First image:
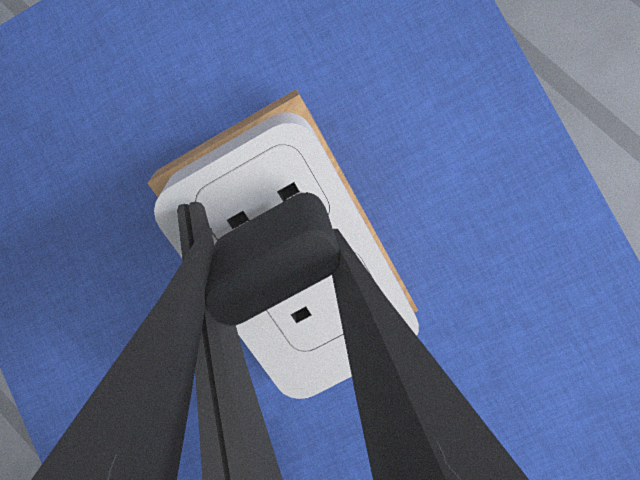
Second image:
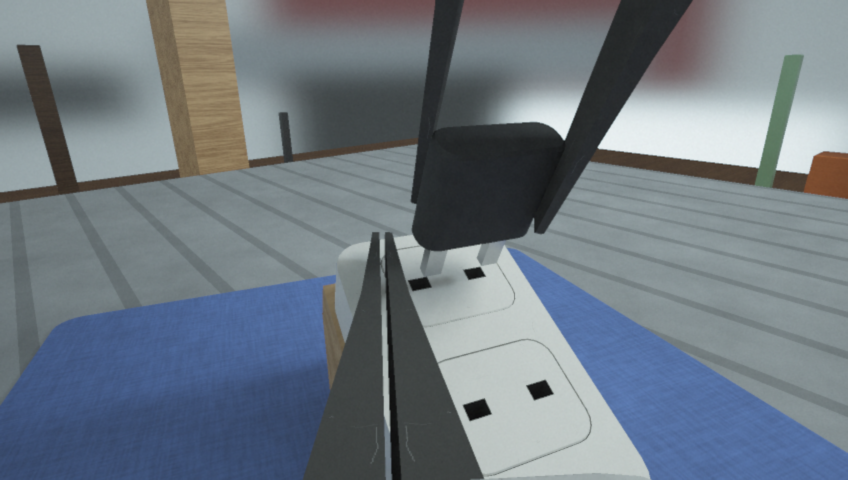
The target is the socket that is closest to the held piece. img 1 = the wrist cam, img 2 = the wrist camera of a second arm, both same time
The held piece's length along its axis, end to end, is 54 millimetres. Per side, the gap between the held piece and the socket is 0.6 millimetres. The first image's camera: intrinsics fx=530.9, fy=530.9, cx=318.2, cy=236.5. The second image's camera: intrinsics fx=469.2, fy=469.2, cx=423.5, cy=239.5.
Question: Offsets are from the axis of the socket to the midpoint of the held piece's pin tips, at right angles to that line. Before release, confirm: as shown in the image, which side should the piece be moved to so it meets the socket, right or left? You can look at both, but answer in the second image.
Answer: Left
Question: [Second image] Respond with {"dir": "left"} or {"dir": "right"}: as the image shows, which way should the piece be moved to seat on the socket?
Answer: {"dir": "left"}
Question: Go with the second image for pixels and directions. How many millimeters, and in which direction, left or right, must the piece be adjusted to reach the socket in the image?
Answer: 2 mm, left
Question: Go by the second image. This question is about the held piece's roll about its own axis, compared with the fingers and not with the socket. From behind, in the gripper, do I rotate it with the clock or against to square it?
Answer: with
